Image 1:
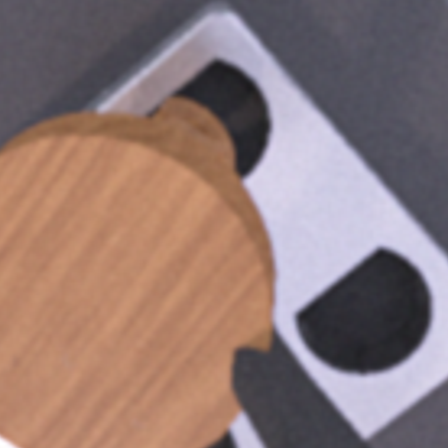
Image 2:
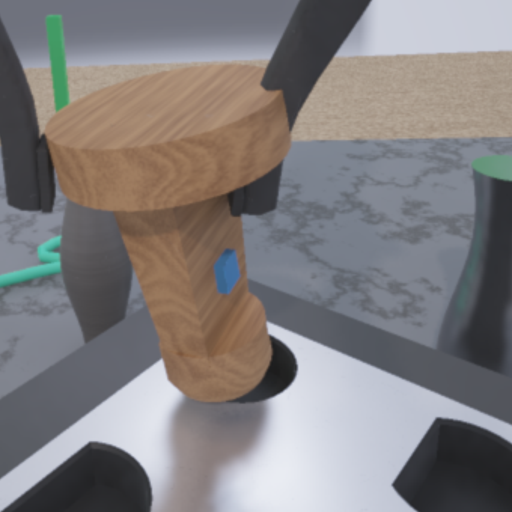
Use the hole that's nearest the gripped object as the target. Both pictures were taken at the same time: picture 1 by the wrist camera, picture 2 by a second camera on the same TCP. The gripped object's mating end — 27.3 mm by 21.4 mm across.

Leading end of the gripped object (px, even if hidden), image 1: [171, 155]
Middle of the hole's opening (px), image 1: [200, 125]
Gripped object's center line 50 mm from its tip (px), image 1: [120, 253]
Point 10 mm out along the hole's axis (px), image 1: [201, 139]
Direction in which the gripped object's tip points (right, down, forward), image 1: [0.17, -0.16, 0.97]
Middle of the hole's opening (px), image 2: [237, 361]
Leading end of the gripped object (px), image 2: [217, 366]
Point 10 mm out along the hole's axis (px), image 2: [236, 328]
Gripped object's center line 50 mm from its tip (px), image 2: [179, 184]
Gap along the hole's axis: 3.5 mm
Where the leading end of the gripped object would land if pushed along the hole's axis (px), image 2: [218, 378]
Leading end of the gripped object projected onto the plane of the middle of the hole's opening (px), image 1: [171, 150]
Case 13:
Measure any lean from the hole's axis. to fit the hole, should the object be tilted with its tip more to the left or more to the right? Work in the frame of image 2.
left
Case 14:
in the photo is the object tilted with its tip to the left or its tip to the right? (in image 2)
right
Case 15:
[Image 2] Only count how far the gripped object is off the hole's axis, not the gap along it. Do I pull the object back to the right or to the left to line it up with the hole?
right
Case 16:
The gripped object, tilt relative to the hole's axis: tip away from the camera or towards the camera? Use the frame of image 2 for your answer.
Away
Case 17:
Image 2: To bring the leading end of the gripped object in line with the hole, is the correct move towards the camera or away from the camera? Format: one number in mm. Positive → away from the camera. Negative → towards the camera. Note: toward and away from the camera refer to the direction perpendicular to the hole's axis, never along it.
6.6
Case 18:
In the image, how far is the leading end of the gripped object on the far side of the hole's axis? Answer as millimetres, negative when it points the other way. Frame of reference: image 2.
-6.6
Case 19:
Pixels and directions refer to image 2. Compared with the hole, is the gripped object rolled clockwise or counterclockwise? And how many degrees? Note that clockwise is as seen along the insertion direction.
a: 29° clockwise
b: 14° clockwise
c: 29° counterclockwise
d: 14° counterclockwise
d
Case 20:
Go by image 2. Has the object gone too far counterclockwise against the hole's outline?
Yes
